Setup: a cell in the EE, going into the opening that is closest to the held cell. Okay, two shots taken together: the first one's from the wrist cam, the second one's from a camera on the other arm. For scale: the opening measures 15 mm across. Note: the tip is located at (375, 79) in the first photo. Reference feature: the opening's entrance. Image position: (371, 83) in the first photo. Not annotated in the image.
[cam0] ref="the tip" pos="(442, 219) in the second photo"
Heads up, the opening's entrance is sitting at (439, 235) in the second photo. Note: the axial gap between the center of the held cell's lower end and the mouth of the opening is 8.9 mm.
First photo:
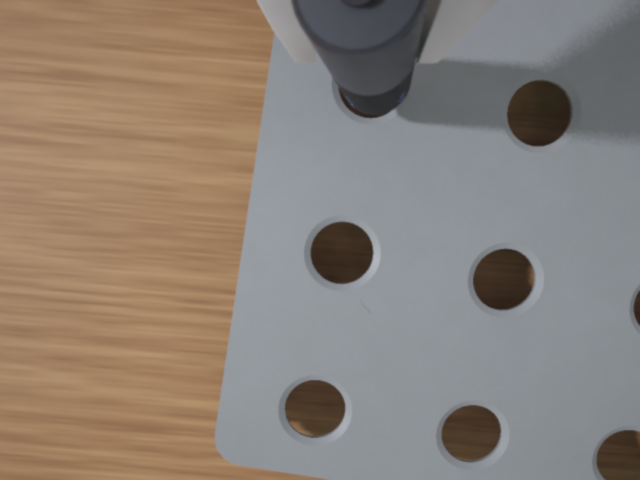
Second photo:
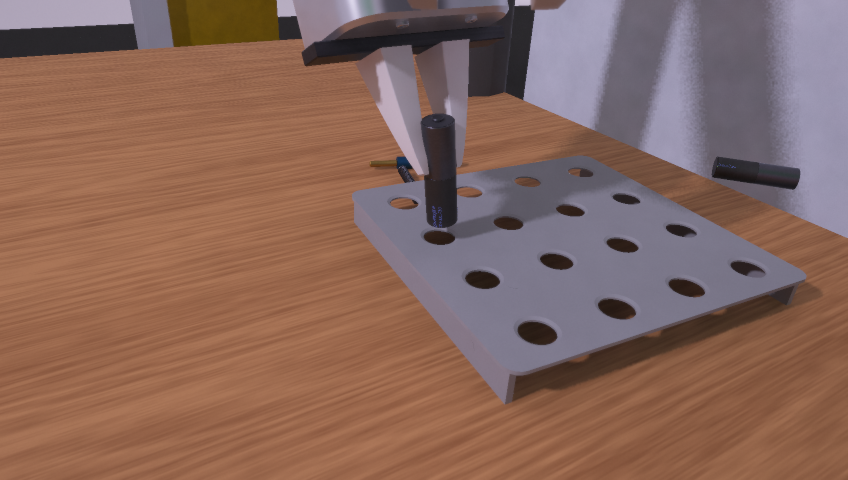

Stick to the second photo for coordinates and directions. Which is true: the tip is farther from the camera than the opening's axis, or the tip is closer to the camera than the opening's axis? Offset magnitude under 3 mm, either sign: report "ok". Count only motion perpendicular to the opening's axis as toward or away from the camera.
ok
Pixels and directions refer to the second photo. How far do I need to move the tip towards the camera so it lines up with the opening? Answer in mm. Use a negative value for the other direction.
-0.9
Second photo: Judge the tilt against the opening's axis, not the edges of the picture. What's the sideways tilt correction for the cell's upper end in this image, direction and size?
Right, 5.5°
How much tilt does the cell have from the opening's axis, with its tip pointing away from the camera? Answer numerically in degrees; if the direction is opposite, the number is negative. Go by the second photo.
+7.1
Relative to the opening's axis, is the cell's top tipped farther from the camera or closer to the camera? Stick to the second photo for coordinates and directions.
Closer
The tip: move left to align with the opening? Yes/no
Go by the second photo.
Yes
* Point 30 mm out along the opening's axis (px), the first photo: (392, 41)
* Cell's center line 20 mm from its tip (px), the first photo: (371, 55)
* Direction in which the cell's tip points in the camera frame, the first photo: [0.15, -0.14, 0.98]
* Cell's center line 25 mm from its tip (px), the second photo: (440, 172)
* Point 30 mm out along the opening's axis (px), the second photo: (443, 176)
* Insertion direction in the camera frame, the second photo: [-0.05, 0.87, 0.49]
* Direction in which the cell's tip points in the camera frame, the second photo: [0.05, 0.81, 0.59]
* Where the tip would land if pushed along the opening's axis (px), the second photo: (440, 236)
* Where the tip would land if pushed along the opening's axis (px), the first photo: (371, 89)
